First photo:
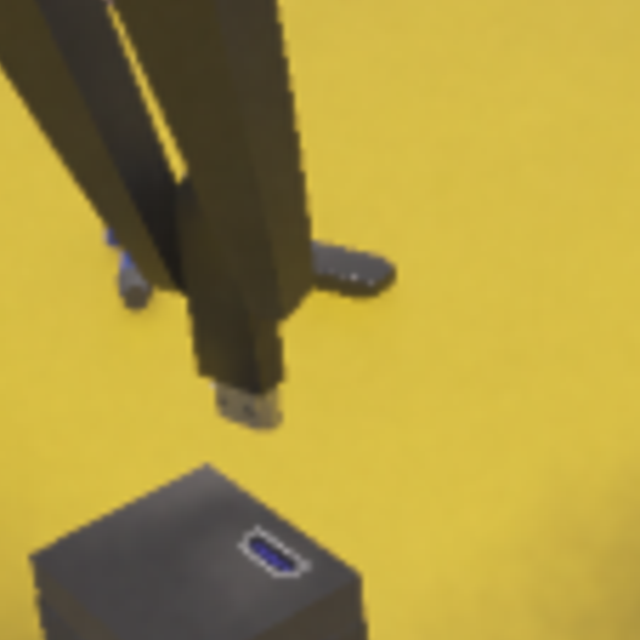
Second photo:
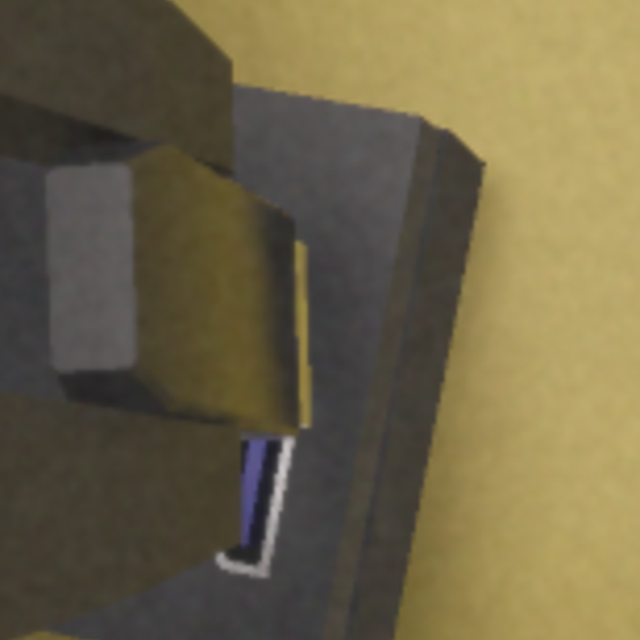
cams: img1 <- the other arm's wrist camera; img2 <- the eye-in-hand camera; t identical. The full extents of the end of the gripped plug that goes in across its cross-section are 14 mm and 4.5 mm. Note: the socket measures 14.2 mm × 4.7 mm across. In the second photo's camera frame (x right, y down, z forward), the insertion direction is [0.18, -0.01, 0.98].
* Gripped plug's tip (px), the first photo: [246, 419]
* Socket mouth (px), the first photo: [271, 554]
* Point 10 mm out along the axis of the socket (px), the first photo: [267, 511]
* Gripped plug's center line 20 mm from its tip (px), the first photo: [234, 326]
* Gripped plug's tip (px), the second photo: [279, 338]
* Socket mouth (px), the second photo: [248, 479]
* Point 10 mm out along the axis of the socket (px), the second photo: [222, 477]
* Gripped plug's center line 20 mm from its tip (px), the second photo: [214, 314]
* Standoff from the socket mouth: 22.2 mm
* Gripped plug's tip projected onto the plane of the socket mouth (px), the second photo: [333, 355]
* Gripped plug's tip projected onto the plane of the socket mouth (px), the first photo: [255, 515]

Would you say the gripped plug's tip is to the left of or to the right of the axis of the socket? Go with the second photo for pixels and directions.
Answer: Right

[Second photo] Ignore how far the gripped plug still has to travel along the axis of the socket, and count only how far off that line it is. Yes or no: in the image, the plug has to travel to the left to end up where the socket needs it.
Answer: Yes

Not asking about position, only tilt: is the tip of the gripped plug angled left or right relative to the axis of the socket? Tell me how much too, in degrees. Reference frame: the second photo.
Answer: 1 deg right

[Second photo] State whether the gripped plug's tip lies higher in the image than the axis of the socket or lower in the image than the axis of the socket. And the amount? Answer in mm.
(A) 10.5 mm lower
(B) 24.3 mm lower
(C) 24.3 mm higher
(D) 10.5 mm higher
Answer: D

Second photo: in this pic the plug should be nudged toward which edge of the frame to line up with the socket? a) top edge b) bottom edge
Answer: b

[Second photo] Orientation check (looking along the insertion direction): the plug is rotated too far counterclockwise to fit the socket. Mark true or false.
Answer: True

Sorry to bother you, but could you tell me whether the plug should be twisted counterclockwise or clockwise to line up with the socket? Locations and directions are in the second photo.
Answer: Clockwise

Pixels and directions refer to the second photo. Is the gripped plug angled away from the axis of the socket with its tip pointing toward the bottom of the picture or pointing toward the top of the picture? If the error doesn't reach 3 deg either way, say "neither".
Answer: neither

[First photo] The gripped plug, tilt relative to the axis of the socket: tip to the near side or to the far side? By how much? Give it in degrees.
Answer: 0 deg
